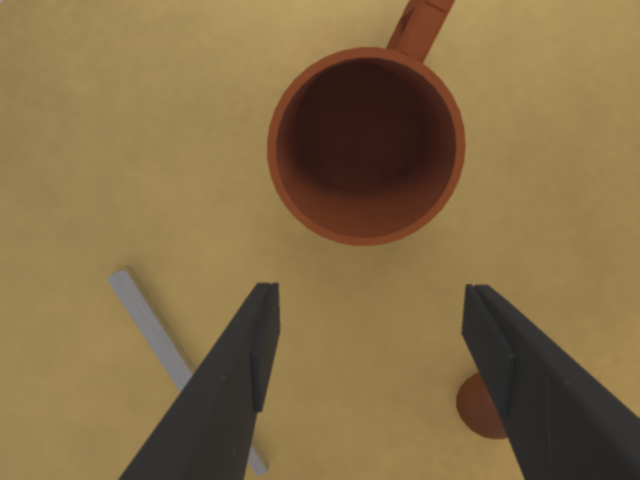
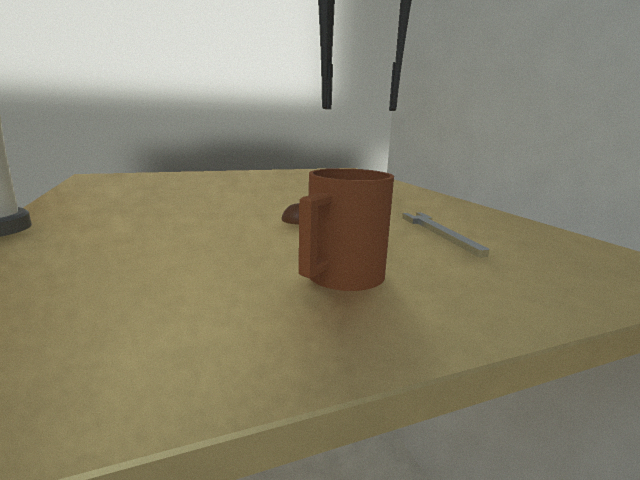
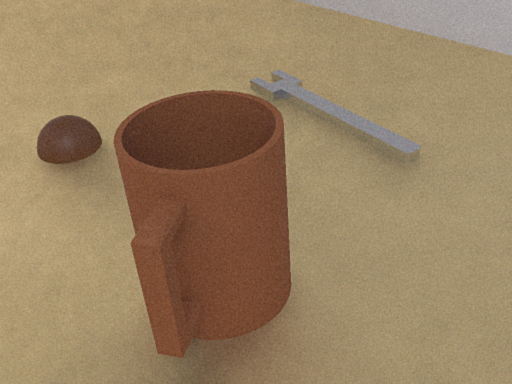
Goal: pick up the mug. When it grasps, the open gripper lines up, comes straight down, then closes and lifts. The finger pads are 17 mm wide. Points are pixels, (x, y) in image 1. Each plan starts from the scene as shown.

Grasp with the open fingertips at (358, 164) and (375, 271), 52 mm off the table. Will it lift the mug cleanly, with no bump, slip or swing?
Yes

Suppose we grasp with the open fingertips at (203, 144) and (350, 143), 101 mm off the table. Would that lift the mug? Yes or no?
No

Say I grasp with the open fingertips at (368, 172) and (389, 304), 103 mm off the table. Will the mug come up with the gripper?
No.

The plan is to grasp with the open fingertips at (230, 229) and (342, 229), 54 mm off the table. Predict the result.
A finger hits the mug on the way in.

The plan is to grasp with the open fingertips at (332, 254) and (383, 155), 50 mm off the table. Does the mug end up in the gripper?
Yes.
